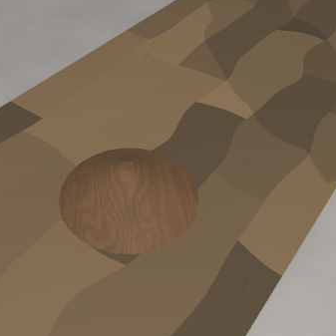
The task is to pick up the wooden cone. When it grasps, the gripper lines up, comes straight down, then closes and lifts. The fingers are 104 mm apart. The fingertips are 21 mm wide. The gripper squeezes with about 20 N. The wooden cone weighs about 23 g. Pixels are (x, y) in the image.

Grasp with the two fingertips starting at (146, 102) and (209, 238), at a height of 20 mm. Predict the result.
The fingers miss it, and close on air.
